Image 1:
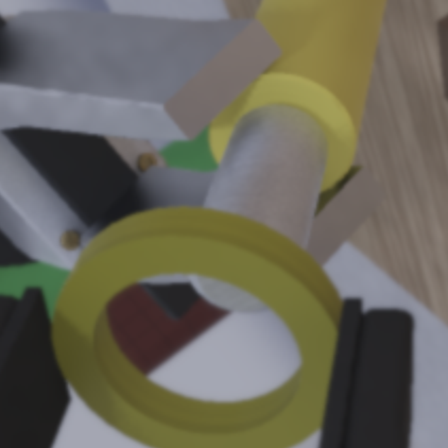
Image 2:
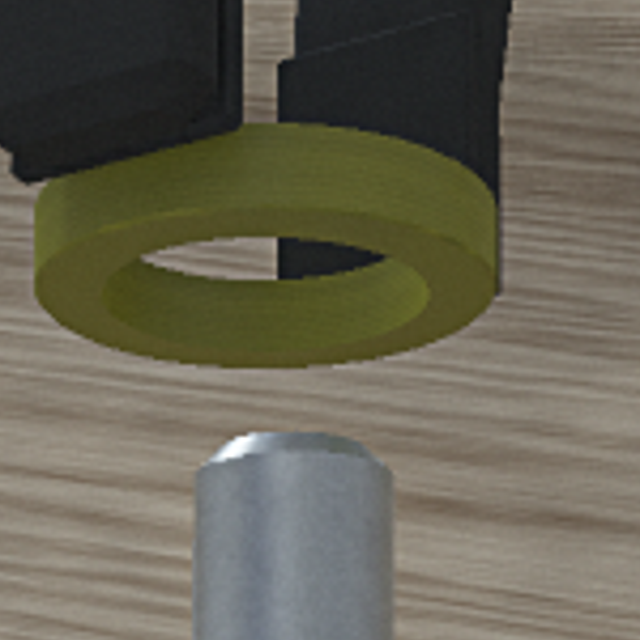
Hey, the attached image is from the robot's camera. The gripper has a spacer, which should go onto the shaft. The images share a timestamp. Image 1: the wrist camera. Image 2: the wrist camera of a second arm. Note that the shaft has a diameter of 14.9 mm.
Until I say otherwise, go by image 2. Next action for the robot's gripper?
It's lined up and straight, so guide it straight on.
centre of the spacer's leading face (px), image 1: (205, 326)
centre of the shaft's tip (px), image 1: (239, 277)
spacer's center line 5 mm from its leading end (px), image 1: (197, 354)
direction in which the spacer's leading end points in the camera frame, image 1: [0.09, -0.71, 0.70]
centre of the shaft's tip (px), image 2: (293, 451)
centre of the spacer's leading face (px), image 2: (264, 298)
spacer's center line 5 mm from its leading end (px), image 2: (264, 233)
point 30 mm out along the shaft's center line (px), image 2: (293, 62)
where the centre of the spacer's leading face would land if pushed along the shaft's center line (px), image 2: (264, 448)
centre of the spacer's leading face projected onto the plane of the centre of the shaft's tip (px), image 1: (224, 268)
